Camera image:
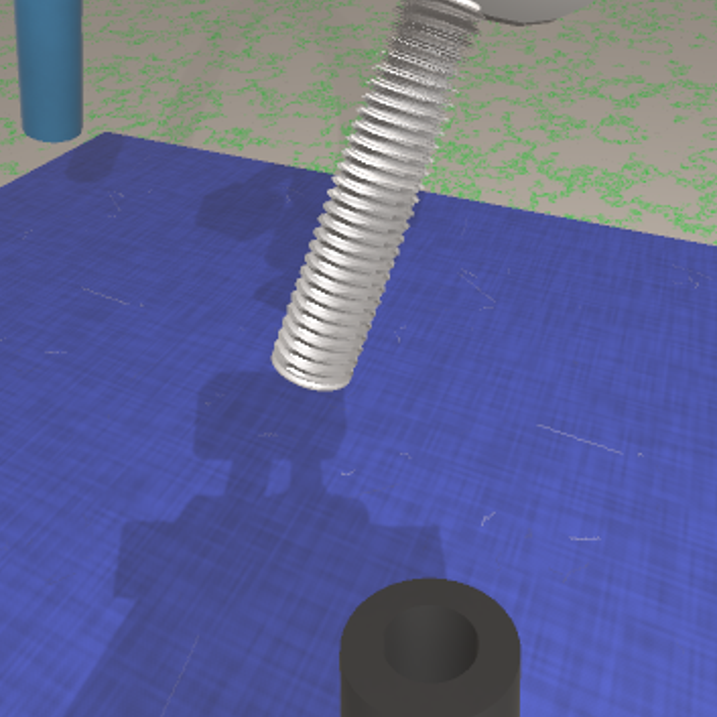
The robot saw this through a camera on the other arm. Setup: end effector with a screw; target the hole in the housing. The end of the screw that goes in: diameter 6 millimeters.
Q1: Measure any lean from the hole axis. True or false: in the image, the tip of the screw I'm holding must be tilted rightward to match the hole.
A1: True

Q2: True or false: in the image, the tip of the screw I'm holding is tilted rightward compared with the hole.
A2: False
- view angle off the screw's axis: 62°

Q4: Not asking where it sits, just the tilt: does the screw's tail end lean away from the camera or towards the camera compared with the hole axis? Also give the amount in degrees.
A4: towards, 7°

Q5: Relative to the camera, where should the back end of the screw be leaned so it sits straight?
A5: Away from the camera
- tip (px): (310, 368)

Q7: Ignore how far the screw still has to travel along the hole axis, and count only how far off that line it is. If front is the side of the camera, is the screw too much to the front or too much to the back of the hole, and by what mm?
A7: Too much to the back, 3.9 mm.

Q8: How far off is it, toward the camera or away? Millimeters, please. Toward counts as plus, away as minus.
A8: -3.9 mm
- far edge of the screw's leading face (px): (315, 349)
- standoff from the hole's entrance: 18.1 mm
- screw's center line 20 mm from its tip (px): (408, 99)
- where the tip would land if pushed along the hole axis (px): (313, 606)
